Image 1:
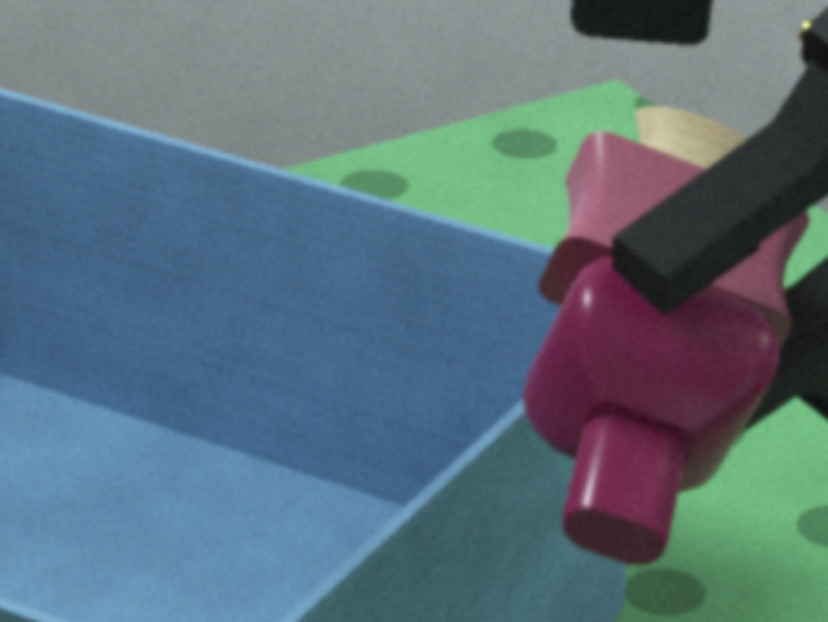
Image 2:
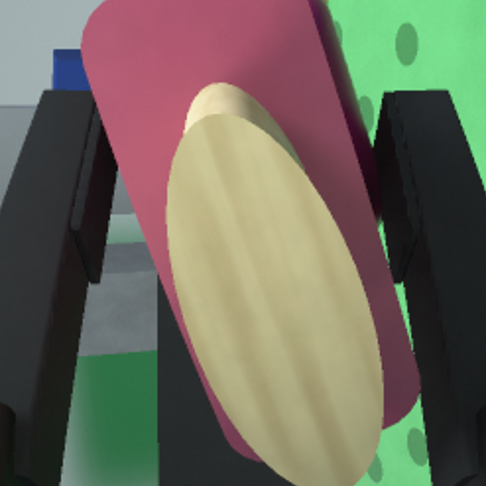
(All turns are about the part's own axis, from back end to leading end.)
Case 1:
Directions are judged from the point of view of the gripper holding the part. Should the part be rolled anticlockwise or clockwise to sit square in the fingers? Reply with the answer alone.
clockwise
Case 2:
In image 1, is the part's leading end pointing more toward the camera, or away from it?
toward
